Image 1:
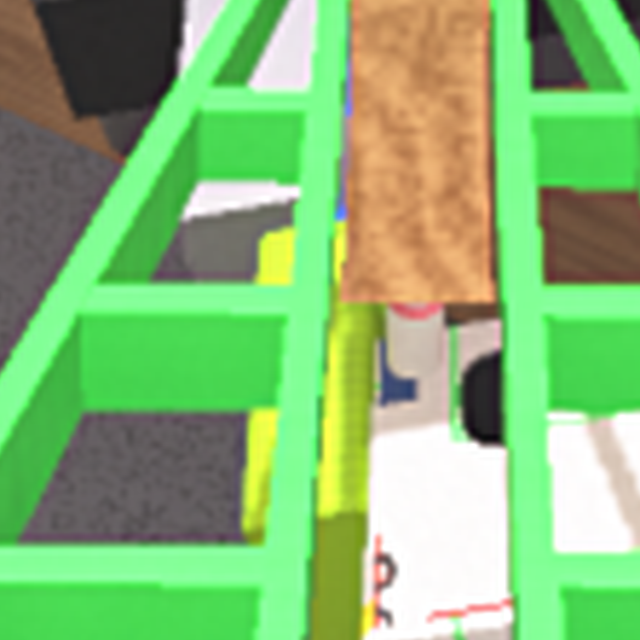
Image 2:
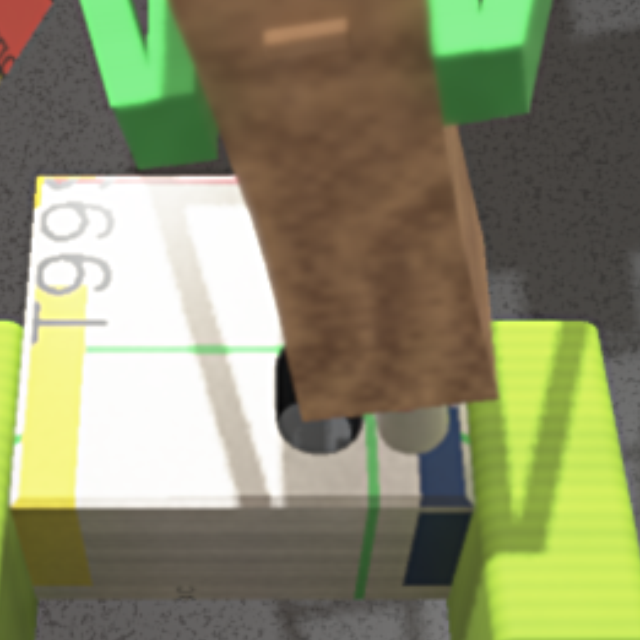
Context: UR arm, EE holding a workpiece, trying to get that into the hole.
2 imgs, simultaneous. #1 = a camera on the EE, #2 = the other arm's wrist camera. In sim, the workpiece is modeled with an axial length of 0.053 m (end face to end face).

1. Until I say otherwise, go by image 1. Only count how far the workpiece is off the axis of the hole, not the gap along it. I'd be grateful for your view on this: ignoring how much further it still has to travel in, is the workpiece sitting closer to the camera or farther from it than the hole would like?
farther
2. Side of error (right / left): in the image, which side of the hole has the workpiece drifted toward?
Left
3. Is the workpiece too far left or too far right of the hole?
left
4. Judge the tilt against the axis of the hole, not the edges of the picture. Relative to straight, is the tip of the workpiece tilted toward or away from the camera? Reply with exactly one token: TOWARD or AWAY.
AWAY
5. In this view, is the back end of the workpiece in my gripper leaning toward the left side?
No
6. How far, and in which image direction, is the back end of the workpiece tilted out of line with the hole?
12° to the right
